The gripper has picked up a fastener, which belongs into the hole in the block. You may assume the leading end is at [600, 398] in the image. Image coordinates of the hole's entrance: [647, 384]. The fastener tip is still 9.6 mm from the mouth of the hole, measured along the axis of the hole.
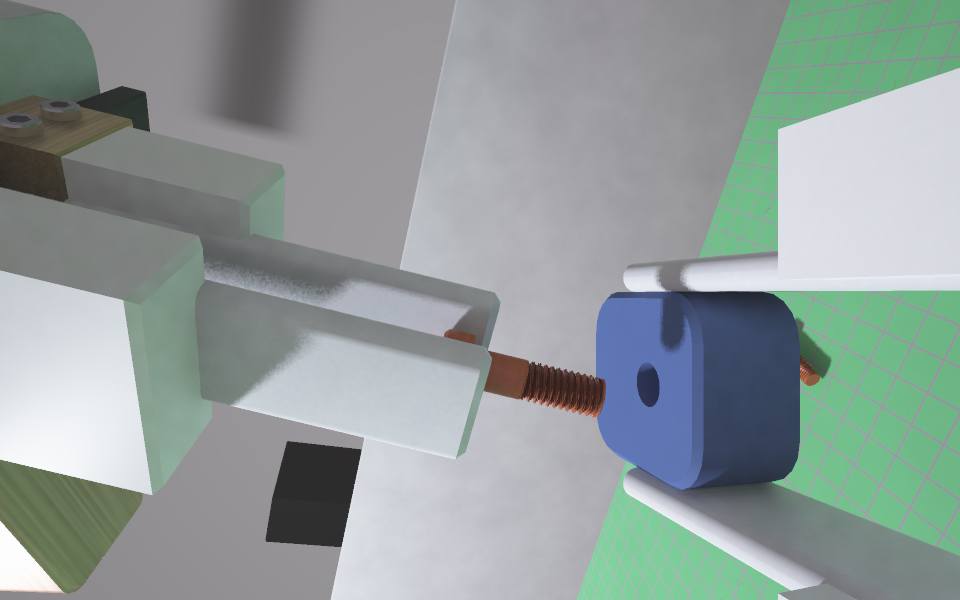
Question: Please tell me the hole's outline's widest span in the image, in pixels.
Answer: 45 px

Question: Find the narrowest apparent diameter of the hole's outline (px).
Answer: 23 px

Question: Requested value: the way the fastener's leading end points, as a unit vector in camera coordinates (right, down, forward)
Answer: [0.97, 0.24, 0.02]

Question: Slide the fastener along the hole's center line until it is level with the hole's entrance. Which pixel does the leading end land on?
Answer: [659, 395]

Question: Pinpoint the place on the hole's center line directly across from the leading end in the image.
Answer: [590, 386]

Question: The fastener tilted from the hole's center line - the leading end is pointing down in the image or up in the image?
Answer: down

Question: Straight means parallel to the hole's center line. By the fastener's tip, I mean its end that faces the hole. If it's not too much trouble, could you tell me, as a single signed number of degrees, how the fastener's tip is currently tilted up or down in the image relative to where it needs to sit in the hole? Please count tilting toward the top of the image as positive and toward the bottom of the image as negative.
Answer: -15.7°

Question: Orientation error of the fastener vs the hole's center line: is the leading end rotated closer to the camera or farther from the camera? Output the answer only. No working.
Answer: closer

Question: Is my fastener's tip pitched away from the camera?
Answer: No.

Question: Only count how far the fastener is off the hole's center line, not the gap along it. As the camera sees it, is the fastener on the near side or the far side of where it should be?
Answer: the near side

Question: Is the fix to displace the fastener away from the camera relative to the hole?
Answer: Yes
